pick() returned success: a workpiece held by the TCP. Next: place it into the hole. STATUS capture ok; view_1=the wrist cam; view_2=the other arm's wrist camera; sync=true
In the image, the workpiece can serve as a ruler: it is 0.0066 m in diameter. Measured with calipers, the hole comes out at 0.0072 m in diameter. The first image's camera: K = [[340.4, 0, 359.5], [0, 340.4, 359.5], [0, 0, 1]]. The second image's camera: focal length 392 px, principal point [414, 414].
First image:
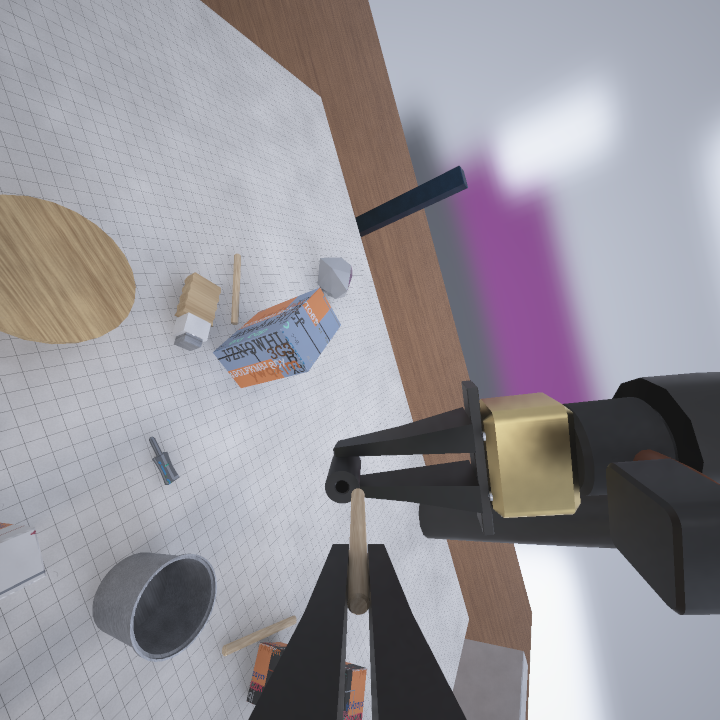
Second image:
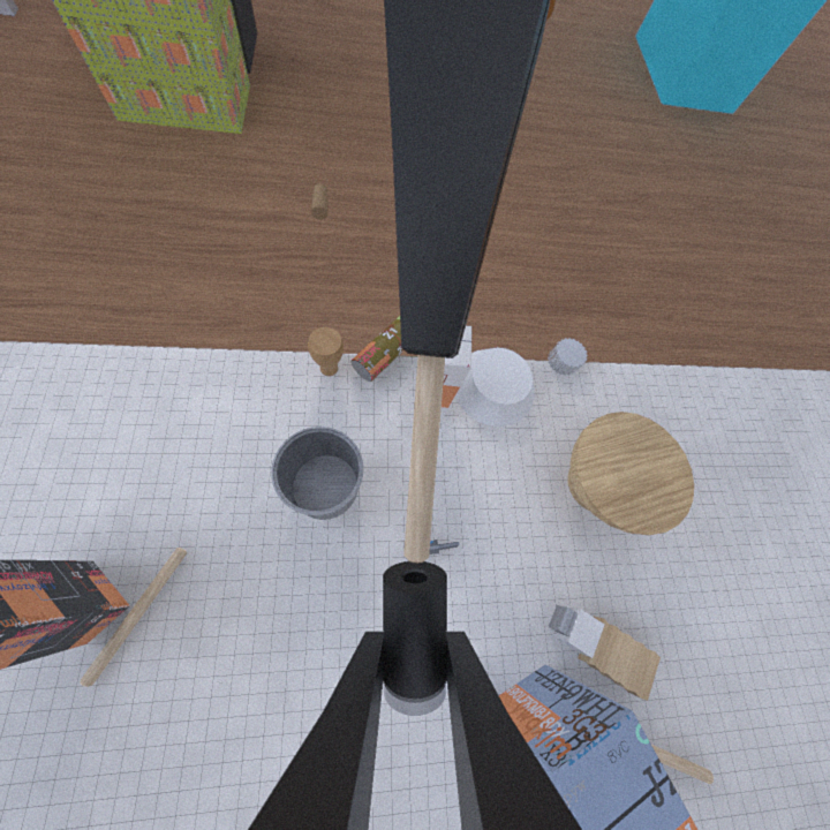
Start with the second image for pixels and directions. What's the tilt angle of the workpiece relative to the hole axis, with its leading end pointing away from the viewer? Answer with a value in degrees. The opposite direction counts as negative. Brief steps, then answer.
If it were straight, the workpiece would be seen about 64° from end-on
It's seen about 61° from end-on
Its rear end leans 64 - 61 = 3° toward the viewer, so its leading end points away from the viewer
Answer: 3
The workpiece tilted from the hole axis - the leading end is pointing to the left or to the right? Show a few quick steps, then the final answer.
Leading end at [416, 557]
30 mm back along its center line: [424, 446]
If it were straight, that would be at [416, 445]
The difference has a component of 8.3 px to the right
At about 3.96 px/mm, that's 8.3 / 3.96 = 2.1 mm
Its rear end leans asin(2.1 / 30) = 4° that way, so its leading end points to the left
Answer: left
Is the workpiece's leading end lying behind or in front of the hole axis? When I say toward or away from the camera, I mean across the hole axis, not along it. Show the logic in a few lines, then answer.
The second image: leading end at [416, 557], hole at [414, 576]
The first image: leading end at [357, 494], hole at [341, 487]
Let g be the gap along the axis, d the offset away from the second image's camera, and s the offset to the right in the second image
s ≈ 0.4 mm
In the second image it looks 4.5 mm out along the axis: 0.88 g + 0.47 d = 4.5
In the first image it looks 8.6 mm across the axis (right is positive): -0.95 d - 0.32 s = 8.6
Solving: g = 10.0 mm, d = -9.2 mm
Answer: in front
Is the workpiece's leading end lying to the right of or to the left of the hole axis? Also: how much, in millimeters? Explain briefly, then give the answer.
Leading end at [416, 557], hole at [414, 576]
Gap along the axis ≈ 10.0 mm
Pushed straight in, it lands at [416, 593]
Its miss has a component of 1.3 px to the right
Scale that way ≈ 3.61 px/mm
Offset = 1.3 / 3.61 = 0.4 mm
Answer: right, 0.4 mm
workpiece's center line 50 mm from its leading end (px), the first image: [358, 554]
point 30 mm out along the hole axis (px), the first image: [336, 519]
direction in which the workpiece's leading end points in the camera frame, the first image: [-0.01, -0.04, 1.00]
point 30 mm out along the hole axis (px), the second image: [414, 474]
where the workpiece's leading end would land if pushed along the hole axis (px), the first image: [358, 484]
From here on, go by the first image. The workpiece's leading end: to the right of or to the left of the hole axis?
right
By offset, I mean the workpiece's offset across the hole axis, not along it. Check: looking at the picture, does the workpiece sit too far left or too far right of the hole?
Too far right
